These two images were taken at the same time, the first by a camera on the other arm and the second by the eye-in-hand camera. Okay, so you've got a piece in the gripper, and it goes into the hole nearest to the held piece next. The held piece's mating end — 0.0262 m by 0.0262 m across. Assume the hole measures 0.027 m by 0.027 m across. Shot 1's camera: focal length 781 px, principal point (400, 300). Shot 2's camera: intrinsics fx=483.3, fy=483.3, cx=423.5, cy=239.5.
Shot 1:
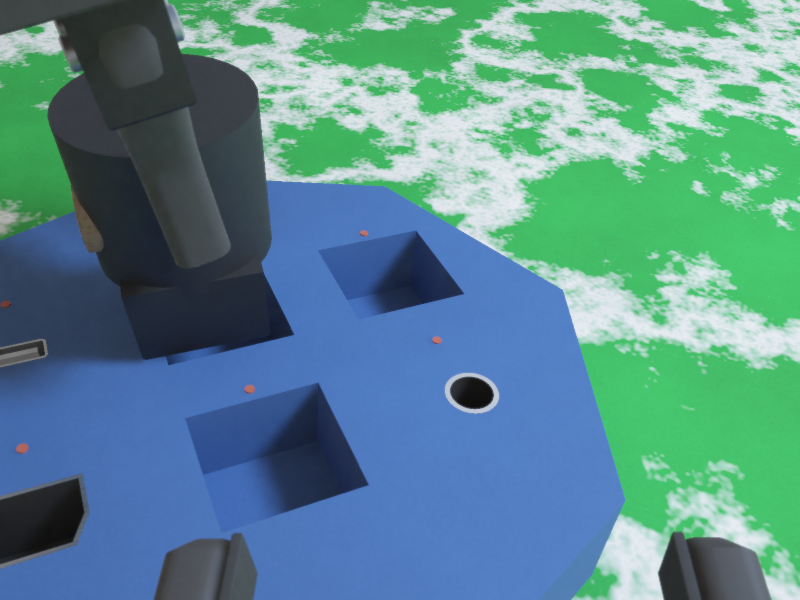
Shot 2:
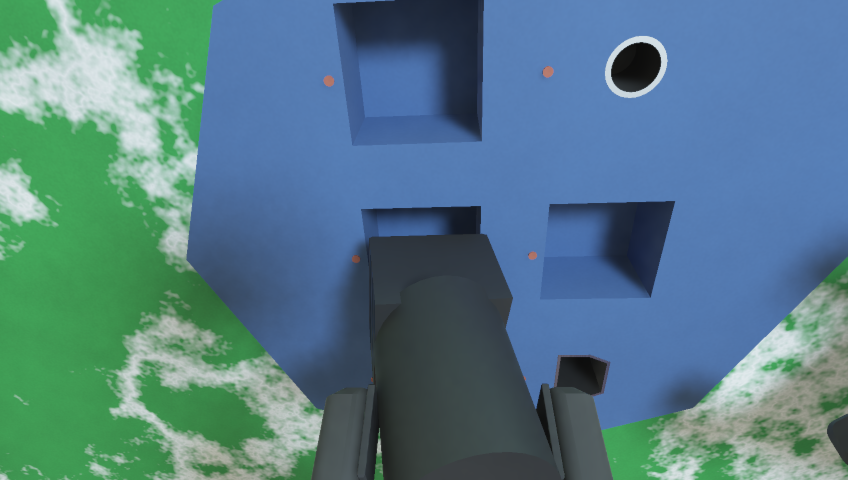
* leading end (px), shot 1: (199, 301)
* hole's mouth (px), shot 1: (217, 309)
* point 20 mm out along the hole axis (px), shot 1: (209, 236)
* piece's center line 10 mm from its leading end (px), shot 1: (193, 272)
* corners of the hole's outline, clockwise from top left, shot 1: (143, 285), (258, 262), (294, 334), (168, 365)
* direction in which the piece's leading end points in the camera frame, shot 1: [-0.07, 0.61, 0.79]
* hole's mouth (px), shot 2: (423, 257)
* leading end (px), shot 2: (424, 277)
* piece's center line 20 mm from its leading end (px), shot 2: (438, 341)
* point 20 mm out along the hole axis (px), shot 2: (419, 312)
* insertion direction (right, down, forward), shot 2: [0.04, -0.54, 0.84]
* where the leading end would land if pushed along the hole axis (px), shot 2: (424, 269)
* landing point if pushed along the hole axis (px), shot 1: (201, 313)

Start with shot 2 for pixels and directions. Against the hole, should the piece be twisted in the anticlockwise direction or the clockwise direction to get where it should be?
anticlockwise

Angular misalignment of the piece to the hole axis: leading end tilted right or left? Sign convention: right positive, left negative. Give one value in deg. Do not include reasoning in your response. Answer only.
-10.7

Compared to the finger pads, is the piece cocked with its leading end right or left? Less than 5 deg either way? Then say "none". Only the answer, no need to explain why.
left

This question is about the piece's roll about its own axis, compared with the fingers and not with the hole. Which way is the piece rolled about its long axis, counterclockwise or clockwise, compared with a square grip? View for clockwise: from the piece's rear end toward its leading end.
clockwise

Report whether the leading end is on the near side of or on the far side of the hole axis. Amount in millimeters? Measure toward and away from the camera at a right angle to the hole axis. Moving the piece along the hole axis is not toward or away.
3.5 mm to the far side

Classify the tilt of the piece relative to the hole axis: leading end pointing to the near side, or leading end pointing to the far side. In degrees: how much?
4.2 deg to the near side
